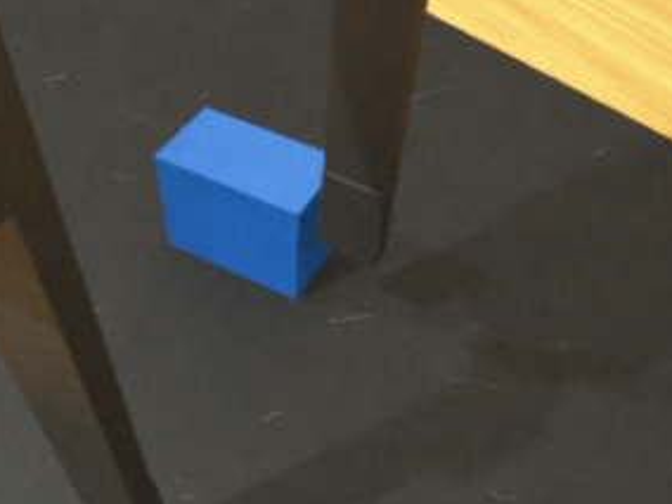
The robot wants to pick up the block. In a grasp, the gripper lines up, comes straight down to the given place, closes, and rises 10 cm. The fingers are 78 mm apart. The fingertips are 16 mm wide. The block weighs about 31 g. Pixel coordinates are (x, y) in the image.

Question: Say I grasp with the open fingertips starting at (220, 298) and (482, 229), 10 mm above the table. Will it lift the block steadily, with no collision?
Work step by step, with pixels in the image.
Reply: Way in: clear.
The fingers overlap it by 22 mm from their tips.
They meet a corner or a slope.
That's too steep for friction to hold.
Answer: No
